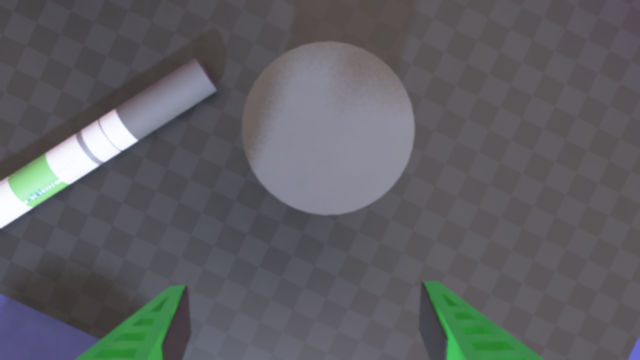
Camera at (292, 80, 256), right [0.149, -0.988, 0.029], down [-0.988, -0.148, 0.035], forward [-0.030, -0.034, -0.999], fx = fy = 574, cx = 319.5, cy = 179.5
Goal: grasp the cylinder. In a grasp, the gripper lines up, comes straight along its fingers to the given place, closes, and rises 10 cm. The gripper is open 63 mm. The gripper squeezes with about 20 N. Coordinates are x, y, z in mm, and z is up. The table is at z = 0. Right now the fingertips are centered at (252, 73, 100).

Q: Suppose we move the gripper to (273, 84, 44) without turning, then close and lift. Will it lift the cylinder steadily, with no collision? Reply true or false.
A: false

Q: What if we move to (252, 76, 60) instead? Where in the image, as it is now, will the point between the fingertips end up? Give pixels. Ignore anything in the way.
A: (297, 276)

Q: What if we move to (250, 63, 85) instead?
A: (338, 303)
